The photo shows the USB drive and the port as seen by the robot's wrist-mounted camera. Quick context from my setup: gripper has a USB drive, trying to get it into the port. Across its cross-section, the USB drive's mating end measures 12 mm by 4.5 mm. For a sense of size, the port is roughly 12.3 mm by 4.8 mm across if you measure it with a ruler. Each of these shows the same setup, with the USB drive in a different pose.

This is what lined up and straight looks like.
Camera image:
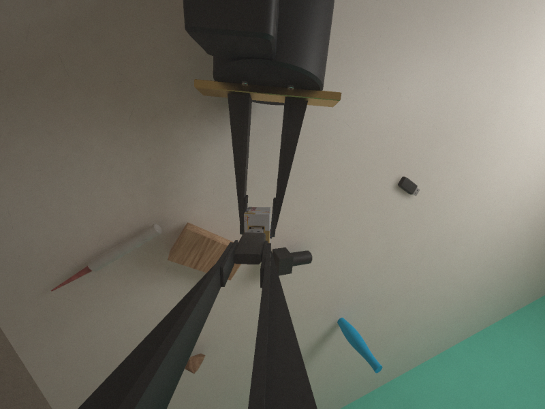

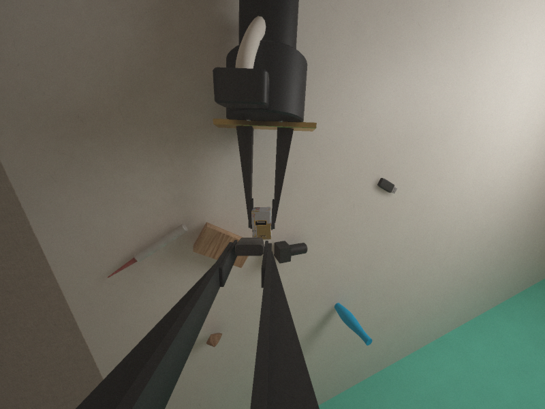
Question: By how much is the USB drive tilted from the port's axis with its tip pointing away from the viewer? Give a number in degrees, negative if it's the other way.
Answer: 14
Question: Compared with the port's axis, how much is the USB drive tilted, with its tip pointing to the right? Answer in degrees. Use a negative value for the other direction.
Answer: -1
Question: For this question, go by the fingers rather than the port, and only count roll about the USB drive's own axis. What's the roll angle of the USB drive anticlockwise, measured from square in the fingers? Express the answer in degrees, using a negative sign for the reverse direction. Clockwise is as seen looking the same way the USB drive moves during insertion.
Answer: 1
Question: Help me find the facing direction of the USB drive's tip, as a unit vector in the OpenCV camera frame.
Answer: [-0.07, 0.07, 1.00]
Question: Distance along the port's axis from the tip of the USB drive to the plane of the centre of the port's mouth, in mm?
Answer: Can't tell exactly from this far: probably 47 to 70 mm. A closer look would help.
